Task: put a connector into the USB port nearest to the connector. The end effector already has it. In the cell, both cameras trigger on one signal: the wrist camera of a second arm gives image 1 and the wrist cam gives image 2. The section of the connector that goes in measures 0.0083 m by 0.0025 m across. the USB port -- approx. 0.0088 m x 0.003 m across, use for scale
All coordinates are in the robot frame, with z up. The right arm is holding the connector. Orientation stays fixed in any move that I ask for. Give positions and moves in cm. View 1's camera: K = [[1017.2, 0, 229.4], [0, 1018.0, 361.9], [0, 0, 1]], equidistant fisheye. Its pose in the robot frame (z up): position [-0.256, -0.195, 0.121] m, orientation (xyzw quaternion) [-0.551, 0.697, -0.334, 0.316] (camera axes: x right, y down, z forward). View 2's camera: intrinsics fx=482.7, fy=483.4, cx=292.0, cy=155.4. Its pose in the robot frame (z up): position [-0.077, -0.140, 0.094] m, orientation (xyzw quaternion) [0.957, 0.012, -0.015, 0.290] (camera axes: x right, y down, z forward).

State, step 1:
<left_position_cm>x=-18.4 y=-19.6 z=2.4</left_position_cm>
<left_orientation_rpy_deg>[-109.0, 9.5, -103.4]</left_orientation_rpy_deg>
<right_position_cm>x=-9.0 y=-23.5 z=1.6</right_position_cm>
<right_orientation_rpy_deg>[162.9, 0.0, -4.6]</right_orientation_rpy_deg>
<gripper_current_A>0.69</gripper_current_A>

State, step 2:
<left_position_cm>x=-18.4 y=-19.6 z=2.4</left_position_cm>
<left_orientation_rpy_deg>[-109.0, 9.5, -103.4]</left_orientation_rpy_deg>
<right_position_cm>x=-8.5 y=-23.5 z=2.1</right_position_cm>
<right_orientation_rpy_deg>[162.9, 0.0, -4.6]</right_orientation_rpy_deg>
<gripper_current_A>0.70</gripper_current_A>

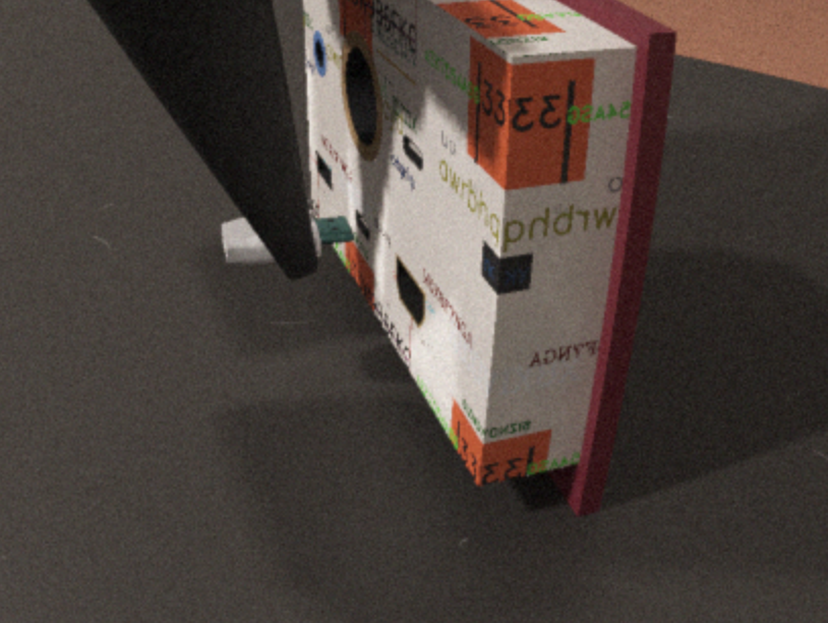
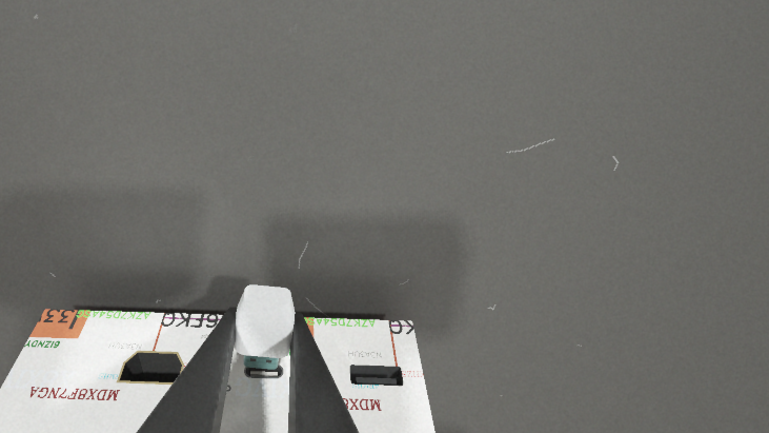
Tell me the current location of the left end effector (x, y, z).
x=-18.4 y=-19.6 z=2.4

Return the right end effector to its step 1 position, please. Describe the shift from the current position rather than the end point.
x=-0.5 y=0.0 z=-0.5

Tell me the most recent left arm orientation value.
[-109.0, 9.5, -103.4]

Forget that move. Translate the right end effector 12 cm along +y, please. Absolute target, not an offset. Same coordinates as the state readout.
x=-8.5 y=-11.5 z=2.1
